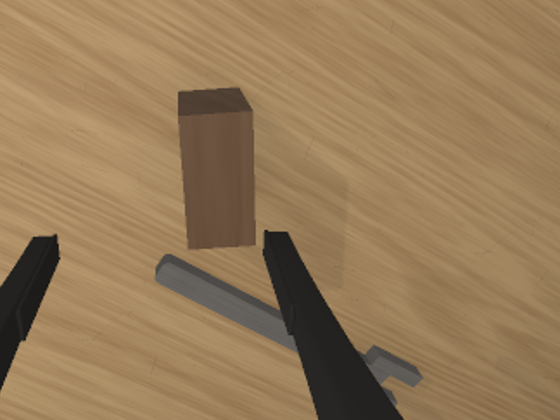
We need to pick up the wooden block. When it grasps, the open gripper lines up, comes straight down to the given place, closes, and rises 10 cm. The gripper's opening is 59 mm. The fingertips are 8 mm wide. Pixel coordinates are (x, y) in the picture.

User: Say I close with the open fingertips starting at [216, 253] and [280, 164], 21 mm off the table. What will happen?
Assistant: It slips out as the fingers close.
